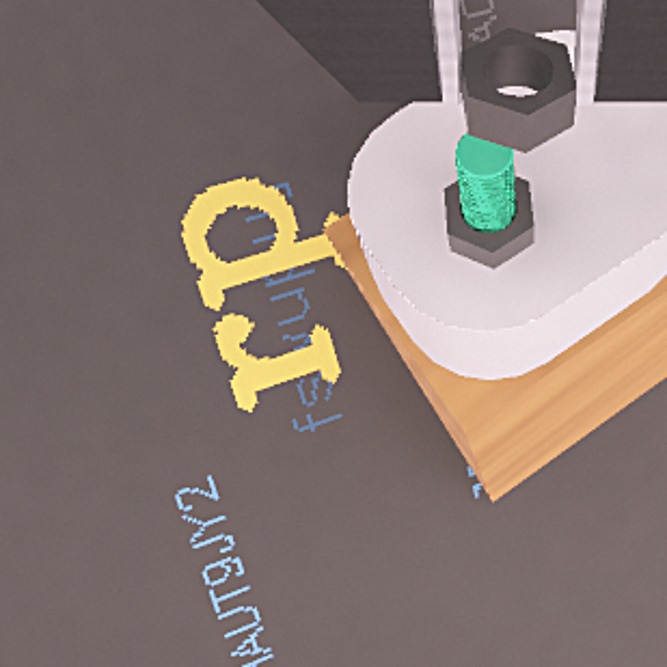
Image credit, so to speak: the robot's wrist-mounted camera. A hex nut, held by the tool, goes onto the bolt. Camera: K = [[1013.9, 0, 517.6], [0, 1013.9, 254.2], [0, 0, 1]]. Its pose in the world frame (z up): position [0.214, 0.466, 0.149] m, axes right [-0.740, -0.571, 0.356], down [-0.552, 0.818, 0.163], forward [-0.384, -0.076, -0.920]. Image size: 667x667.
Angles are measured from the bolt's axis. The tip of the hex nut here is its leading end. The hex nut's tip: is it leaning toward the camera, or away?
toward

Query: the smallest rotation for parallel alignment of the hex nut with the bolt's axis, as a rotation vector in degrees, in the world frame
[-11, -6, 6]

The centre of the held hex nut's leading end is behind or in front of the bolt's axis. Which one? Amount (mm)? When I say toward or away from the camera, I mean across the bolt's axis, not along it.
in front, 0.4 mm

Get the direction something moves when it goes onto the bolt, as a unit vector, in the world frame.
[-0.57, 0.24, -0.78]

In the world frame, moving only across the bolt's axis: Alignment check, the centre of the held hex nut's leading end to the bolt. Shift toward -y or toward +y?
+y

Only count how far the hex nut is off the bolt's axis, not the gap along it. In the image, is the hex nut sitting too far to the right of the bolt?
Yes

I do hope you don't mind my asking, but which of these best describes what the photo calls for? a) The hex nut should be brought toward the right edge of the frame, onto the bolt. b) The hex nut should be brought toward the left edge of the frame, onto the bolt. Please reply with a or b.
b

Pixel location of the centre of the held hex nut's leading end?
[516, 110]

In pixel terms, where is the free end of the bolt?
[484, 151]

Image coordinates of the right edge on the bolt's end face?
[513, 150]

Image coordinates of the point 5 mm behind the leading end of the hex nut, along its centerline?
[518, 70]

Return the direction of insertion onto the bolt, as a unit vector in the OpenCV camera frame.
[0.01, 0.39, 0.92]

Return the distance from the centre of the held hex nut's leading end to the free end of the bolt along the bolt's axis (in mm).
8.1 mm

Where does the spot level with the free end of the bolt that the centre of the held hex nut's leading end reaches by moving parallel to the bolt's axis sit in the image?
[517, 153]

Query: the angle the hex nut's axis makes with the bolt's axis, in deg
14°
